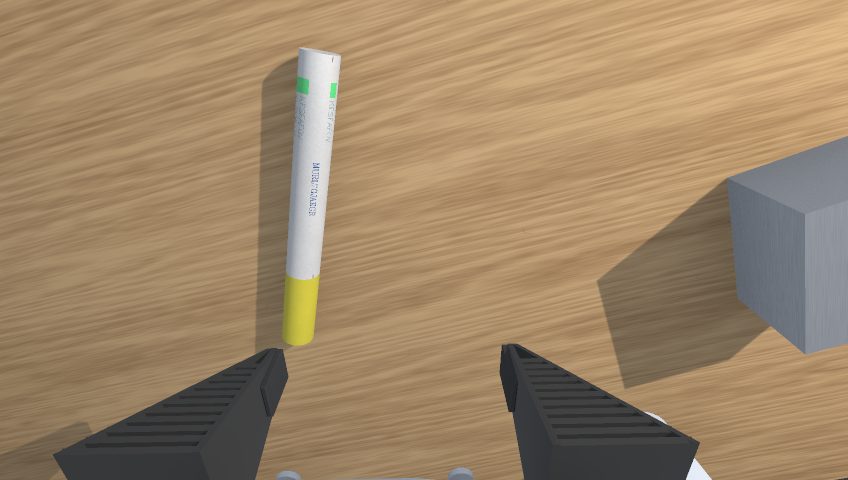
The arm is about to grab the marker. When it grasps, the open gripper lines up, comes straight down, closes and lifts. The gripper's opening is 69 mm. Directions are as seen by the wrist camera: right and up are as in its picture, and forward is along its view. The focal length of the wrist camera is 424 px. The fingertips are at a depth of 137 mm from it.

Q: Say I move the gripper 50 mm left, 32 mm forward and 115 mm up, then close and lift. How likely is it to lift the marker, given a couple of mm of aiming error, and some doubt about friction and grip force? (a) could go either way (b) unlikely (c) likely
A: c

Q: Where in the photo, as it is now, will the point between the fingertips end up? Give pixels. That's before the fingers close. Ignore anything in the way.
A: (274, 48)

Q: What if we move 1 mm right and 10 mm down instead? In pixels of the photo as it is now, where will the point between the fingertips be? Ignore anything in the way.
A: (396, 391)

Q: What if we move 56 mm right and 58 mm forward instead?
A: (525, 324)

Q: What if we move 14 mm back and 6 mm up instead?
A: (389, 354)

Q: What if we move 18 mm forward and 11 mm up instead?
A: (396, 315)
